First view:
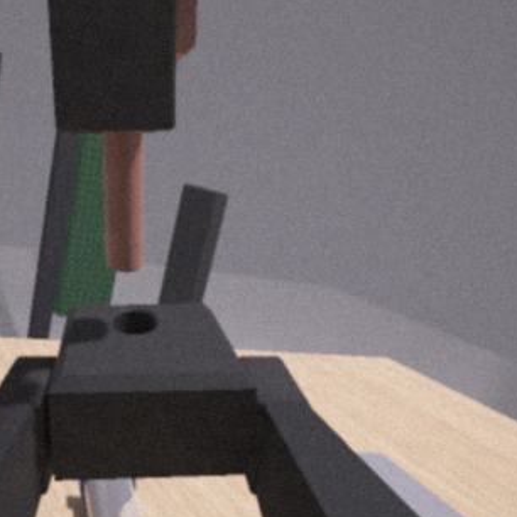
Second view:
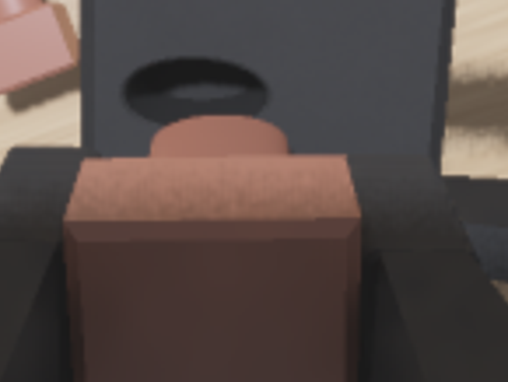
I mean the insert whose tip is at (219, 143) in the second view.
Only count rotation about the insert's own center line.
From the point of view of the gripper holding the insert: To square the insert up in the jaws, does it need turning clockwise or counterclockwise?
Clockwise
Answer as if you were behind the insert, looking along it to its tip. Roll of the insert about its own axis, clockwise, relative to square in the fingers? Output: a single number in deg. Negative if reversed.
-2.4
